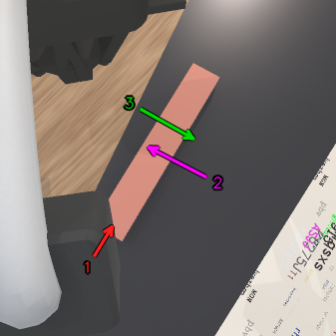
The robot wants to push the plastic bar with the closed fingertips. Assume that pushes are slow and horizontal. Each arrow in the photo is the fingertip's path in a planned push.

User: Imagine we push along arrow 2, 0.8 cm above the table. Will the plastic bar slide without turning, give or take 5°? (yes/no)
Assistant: no
